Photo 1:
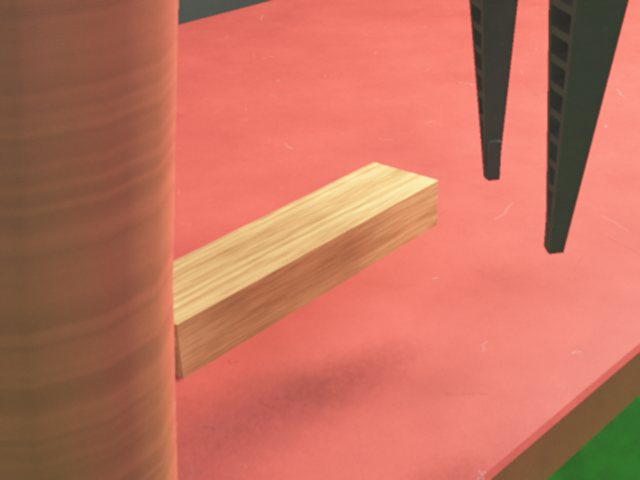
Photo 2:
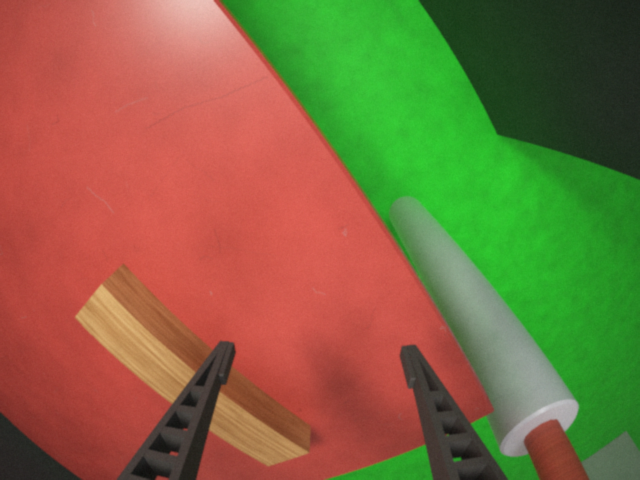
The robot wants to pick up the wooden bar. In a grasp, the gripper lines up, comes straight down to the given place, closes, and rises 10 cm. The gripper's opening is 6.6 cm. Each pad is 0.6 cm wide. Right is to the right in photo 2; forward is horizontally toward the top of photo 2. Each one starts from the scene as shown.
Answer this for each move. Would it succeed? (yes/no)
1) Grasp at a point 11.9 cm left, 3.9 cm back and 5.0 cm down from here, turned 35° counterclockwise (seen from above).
yes
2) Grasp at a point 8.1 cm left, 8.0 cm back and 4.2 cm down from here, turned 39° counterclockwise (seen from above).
yes
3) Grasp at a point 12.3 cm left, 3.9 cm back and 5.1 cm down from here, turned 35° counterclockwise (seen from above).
yes
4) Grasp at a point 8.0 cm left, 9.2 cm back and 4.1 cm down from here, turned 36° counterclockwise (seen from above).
yes
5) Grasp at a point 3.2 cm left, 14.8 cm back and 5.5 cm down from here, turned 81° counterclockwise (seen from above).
no
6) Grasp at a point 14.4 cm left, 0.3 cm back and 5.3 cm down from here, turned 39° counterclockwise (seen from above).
no
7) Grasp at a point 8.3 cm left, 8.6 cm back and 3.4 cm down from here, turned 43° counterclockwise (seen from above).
no
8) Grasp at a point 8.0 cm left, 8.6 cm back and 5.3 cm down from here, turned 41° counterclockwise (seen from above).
yes
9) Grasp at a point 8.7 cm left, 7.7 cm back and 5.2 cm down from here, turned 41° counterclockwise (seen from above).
yes
